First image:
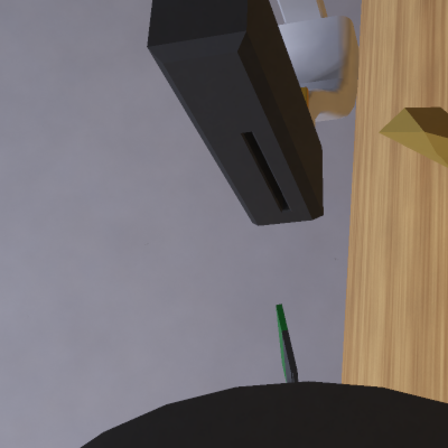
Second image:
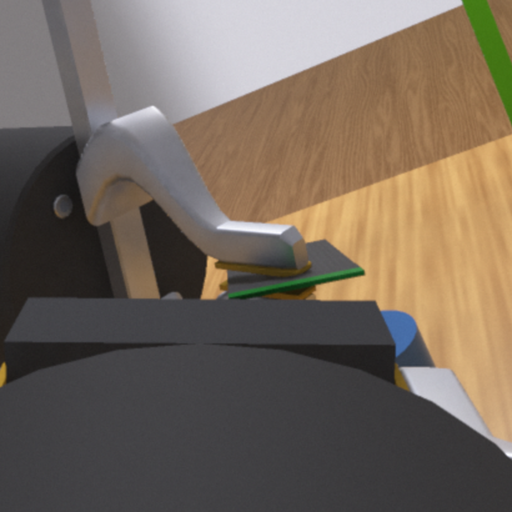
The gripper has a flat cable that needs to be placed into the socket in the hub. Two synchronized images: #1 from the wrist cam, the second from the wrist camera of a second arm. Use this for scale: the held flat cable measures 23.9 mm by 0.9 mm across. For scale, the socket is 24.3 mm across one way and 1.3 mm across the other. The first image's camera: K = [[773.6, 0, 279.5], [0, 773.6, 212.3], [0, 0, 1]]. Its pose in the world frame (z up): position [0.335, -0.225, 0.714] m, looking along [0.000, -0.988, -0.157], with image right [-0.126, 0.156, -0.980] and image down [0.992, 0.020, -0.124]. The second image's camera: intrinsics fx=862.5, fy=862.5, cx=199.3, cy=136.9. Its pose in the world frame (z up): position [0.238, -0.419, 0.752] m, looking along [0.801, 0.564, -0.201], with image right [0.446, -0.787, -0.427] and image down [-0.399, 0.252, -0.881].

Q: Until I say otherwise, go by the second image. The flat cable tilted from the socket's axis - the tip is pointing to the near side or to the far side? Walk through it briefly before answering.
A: Tip at [296, 286]
10 mm back along its center line: [292, 278]
If it were straight, that would be at [291, 266]
The difference has a component of 11.3 px to the far side
At about 5.15 px/mm, that's 11.3 / 5.15 = 2.2 mm
Its rear end leans asin(2.2 / 10) = 13° that way, so its tip points to the near side
Answer: near side

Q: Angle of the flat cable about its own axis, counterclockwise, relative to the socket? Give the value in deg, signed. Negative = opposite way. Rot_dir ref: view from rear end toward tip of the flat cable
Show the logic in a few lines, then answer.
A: Across its tip, its midline runs from [229, 300] to [364, 272]
Matched to the socket, that would run from [228, 285] to [365, 287]
So it's rolled about 12° clockwise
Answer: -12

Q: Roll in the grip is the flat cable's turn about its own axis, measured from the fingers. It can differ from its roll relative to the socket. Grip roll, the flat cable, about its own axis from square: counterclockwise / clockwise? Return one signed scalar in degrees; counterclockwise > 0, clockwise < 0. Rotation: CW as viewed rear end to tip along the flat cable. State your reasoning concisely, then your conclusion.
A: Across its tip, its midline runs from [229, 300] to [364, 272]
Square in the fingers, that would run from [229, 300] to [364, 272]
So it's rolled about 0°
Answer: 0

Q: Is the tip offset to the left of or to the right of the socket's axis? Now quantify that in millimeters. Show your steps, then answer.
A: Tip at [296, 286], socket at [247, 345]
Gap along the axis ≈ 23.4 mm
Pushed straight in, it lands at [311, 346]
Its miss has a component of 62.8 px right
Scale that way ≈ 6.88 px/mm
Offset = 62.8 / 6.88 = 9.1 mm
Answer: 9.1 mm right

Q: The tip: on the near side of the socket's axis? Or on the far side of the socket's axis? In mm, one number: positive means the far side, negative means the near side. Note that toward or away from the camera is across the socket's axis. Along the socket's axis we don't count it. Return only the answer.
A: +1.7

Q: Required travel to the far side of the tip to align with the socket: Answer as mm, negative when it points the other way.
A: -1.7
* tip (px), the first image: [281, 336]
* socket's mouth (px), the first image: [268, 175]
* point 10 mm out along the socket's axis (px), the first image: [267, 232]
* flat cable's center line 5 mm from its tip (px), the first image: [288, 366]
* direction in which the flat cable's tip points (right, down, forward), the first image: [-0.21, -0.84, 0.51]
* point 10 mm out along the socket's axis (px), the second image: [245, 317]
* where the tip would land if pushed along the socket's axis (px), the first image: [283, 203]

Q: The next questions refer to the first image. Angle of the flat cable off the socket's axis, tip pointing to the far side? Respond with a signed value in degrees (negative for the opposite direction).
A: +3

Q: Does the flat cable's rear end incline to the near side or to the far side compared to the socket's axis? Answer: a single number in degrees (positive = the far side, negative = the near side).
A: -3
